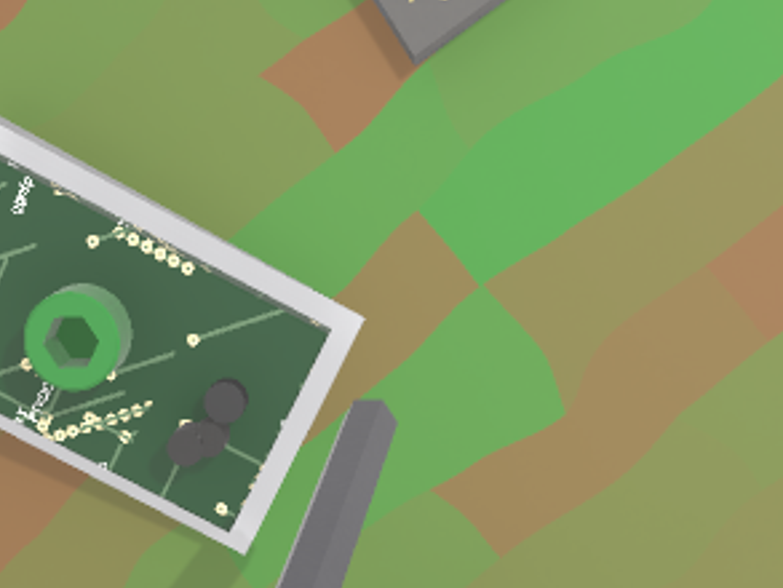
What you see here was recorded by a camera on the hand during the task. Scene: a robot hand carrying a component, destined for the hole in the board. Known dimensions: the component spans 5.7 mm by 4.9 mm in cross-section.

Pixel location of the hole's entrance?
[70, 342]
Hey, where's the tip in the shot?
[370, 421]
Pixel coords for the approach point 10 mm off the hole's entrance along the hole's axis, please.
[51, 356]
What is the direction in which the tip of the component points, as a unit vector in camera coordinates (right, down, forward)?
[0.17, -0.53, 0.83]
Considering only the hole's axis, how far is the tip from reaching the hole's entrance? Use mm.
Unclear when looking along the axis: probably 7 to 32 mm. A look from the side would settle it.
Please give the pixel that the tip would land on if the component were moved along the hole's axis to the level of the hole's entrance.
[383, 387]
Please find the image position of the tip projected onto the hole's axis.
[29, 371]
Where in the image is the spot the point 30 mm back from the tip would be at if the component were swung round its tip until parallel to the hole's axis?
[344, 484]
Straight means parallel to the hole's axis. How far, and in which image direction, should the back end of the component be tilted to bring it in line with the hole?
3.8° to the right
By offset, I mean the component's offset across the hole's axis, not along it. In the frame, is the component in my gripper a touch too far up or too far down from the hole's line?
down
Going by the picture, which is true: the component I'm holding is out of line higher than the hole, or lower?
lower
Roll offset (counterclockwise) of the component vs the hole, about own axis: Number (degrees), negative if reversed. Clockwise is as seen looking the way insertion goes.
-0.4
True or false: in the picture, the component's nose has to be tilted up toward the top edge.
False
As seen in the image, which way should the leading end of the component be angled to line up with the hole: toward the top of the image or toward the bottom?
bottom
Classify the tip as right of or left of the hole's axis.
Right
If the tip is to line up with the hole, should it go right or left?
Left
